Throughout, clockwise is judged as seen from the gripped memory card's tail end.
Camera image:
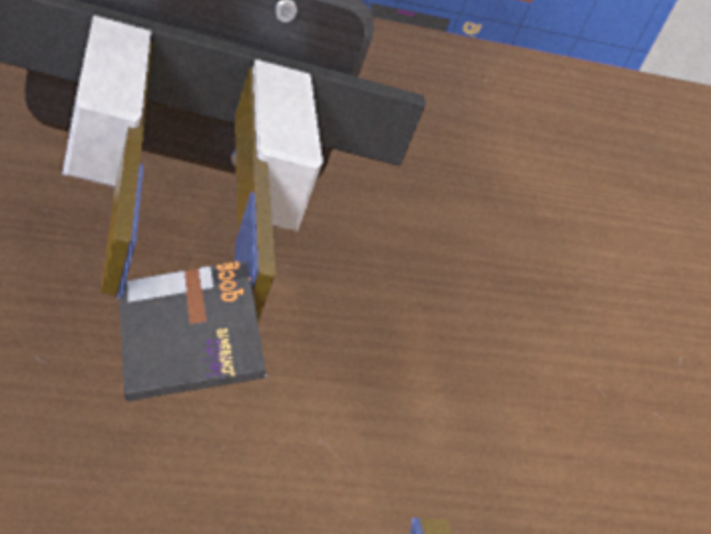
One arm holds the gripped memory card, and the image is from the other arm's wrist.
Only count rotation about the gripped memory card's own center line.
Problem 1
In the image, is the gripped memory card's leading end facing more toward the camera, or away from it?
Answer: toward

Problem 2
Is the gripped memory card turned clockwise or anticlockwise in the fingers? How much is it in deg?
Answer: 23° clockwise

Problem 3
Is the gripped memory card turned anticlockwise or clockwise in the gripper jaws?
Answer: clockwise
